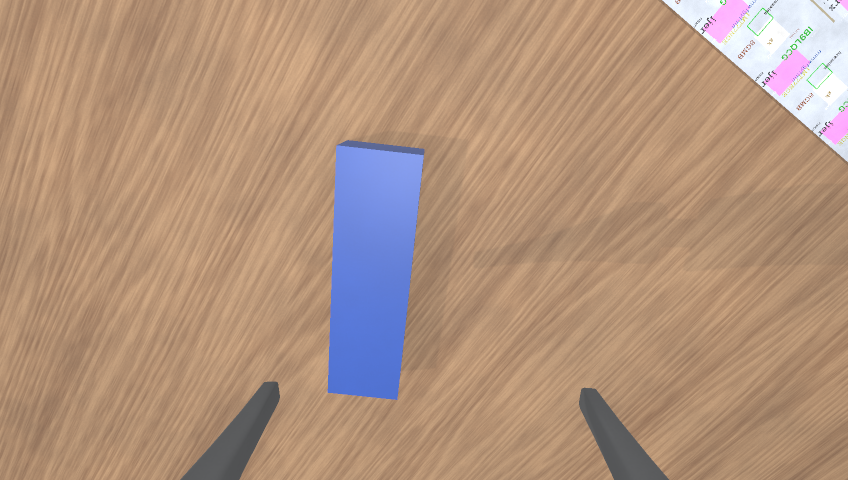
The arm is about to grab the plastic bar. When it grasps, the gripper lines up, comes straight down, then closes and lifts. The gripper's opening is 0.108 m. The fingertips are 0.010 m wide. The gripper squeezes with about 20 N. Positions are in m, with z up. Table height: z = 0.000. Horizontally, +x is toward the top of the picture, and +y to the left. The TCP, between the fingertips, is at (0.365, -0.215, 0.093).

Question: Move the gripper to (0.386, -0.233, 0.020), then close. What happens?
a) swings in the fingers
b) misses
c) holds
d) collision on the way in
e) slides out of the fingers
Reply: d
